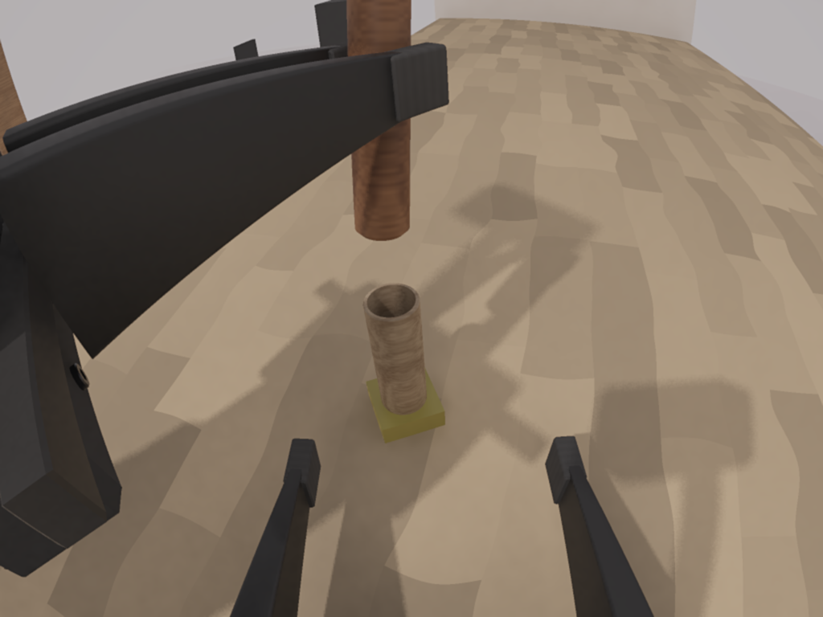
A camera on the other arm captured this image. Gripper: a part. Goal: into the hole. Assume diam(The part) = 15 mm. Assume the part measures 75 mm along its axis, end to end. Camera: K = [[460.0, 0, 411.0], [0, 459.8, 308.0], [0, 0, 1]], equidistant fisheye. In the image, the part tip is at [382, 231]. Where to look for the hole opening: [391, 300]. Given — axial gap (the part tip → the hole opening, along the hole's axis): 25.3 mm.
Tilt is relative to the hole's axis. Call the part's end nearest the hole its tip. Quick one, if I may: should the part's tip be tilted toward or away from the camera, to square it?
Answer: Away
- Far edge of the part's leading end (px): [381, 223]
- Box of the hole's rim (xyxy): [366, 284, 415, 317]
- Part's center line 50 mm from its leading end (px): [379, 45]
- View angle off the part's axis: 65°
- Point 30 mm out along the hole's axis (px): [380, 217]
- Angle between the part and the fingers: 100°
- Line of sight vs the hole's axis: 49°
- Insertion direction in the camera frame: [0.07, 0.73, 0.68]
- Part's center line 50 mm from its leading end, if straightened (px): [360, 49]
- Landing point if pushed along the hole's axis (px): [391, 300]
